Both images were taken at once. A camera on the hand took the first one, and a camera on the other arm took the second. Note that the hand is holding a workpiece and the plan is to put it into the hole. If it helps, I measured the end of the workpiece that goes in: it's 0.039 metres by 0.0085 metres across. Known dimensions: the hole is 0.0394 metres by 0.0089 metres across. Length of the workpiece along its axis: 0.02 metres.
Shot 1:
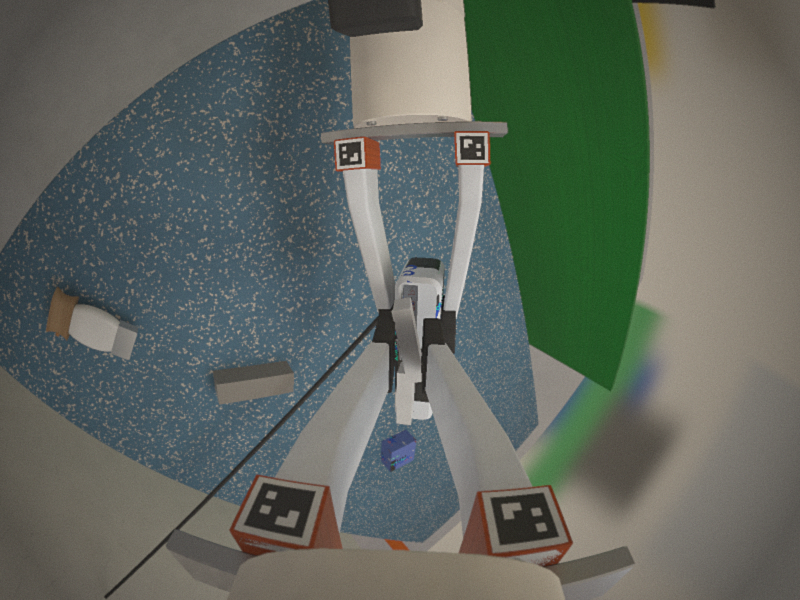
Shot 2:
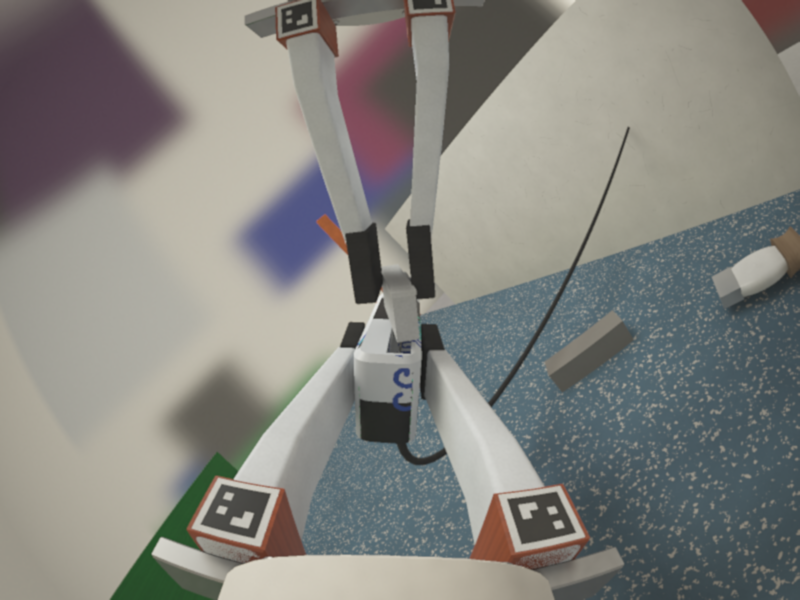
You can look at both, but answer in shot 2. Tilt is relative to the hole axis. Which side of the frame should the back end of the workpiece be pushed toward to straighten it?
Right
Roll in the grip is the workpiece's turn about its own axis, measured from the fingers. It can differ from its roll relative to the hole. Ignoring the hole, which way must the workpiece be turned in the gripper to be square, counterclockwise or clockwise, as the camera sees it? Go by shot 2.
It must be turned clockwise in the gripper.
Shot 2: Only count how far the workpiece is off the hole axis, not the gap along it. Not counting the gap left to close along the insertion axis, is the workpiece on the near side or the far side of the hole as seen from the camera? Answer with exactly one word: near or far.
far
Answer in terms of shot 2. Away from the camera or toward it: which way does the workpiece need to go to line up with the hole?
toward
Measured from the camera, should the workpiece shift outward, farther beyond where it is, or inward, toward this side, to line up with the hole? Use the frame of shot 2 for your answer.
Inward
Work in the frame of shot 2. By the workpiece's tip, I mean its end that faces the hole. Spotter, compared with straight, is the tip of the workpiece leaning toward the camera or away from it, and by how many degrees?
Away from the camera, 6°
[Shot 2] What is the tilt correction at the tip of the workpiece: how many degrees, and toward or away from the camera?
6° toward the camera
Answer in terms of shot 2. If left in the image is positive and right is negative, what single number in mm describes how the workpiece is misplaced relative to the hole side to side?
+0.6 mm
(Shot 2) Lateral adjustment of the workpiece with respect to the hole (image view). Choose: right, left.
Right
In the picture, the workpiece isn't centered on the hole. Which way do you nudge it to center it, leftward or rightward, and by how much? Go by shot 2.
Rightward, 0.6 mm
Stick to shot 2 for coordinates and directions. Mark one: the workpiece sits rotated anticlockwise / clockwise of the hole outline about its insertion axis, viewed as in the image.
anticlockwise
